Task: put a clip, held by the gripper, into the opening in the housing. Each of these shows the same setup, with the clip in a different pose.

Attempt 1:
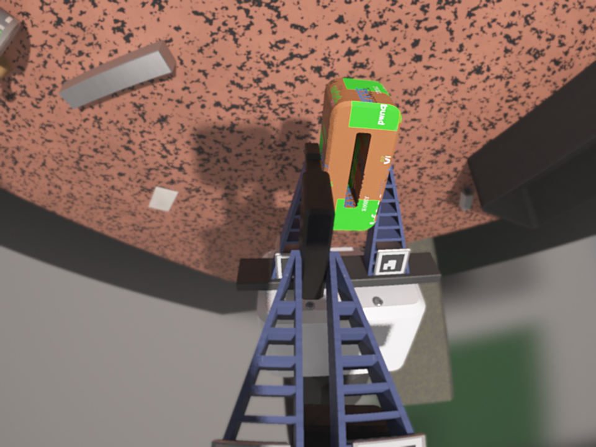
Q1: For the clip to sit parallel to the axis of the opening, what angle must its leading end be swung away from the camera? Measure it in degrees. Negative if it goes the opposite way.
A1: 0

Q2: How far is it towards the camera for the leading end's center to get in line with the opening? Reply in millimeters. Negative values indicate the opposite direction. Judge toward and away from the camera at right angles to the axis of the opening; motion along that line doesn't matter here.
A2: -5

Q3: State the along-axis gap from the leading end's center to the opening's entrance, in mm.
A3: 6 mm

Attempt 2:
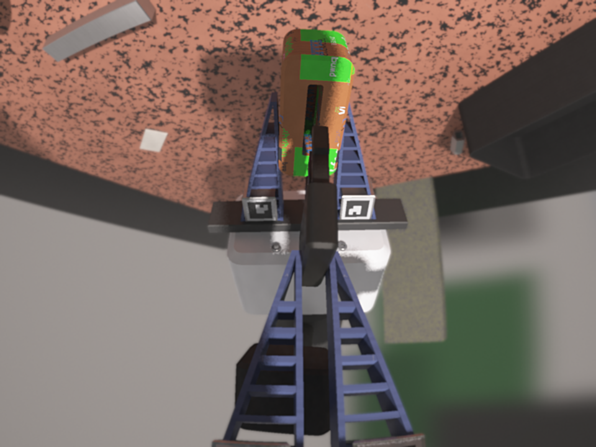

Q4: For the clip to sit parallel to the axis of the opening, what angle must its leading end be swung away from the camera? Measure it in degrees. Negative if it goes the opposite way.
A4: 11

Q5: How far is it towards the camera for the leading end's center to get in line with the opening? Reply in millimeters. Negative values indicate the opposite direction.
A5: -4

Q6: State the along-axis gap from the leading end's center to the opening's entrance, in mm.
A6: 23 mm

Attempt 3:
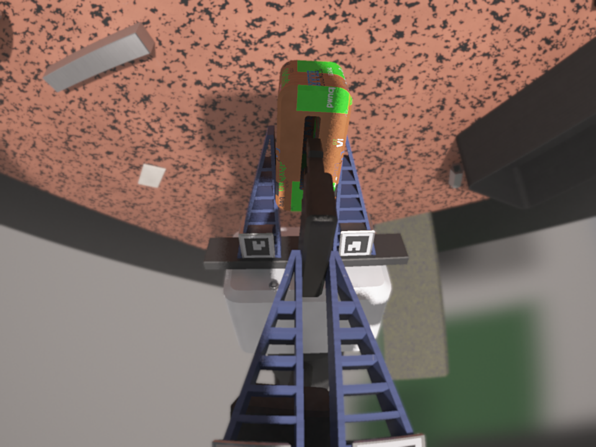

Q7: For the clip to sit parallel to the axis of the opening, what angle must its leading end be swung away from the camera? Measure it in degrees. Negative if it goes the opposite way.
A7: 0

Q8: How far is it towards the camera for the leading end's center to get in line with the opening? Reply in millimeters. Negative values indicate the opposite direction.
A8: 0

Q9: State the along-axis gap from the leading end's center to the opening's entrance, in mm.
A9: 11 mm

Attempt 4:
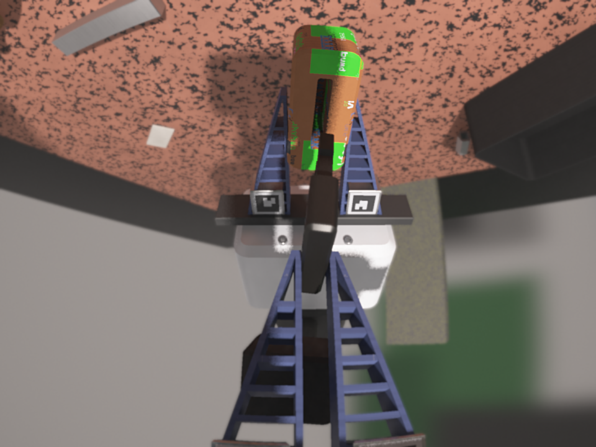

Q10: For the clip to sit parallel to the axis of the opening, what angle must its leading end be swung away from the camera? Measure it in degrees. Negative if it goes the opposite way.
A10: -1

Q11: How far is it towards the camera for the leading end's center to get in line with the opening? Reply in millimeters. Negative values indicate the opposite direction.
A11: 3

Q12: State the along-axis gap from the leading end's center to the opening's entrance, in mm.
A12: 26 mm

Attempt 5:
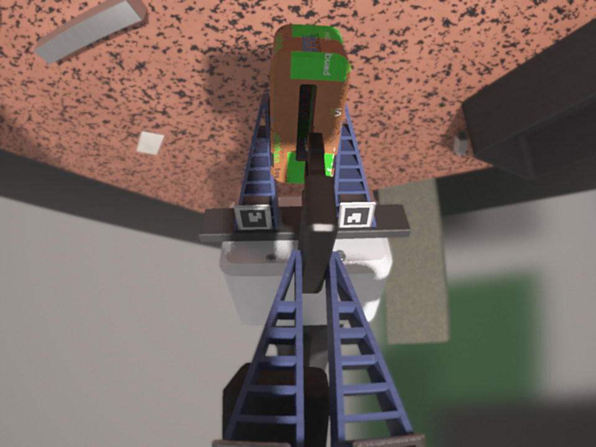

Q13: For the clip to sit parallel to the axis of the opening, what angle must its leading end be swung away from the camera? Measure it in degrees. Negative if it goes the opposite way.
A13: 0

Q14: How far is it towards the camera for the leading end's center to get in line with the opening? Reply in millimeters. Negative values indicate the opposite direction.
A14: 8

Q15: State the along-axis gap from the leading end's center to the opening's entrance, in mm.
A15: 13 mm

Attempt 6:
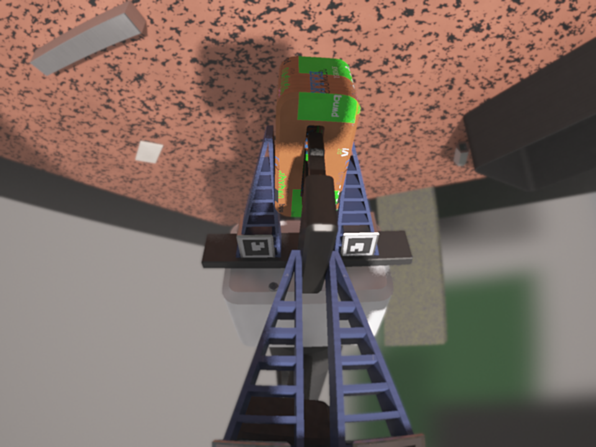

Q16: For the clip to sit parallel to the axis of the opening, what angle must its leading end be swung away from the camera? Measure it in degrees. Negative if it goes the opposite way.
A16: 0

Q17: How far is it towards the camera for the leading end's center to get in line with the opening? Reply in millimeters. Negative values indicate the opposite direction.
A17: 0

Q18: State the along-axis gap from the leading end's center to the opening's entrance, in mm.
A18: 1 mm
